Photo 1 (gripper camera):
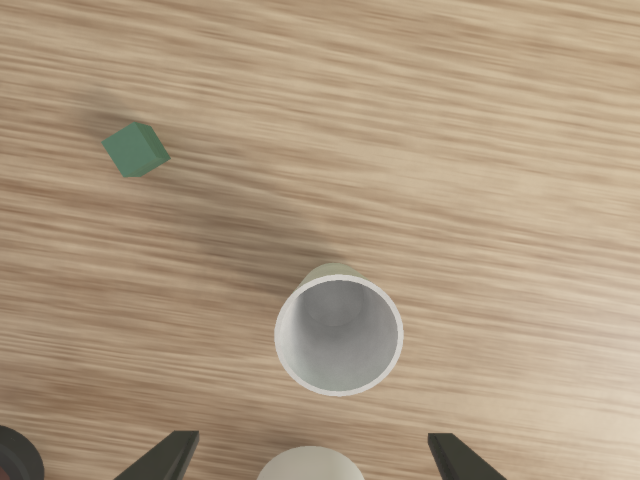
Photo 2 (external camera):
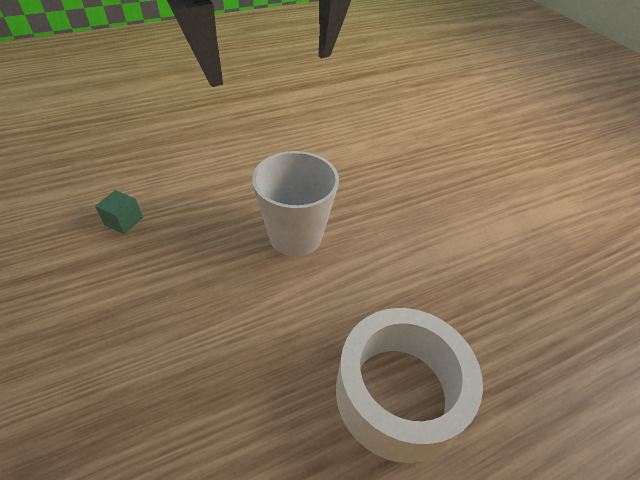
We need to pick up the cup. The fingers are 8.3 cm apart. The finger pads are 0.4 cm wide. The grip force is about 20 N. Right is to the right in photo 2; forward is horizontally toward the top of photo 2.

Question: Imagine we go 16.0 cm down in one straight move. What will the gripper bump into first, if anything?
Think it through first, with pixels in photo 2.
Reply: Path of the gripper's tip: (273, 70) to (279, 218)
Height above the table: 18.8 cm to 2.8 cm
After 10.8 cm, a finger hits the cup at (321, 159).
Answer: The cup
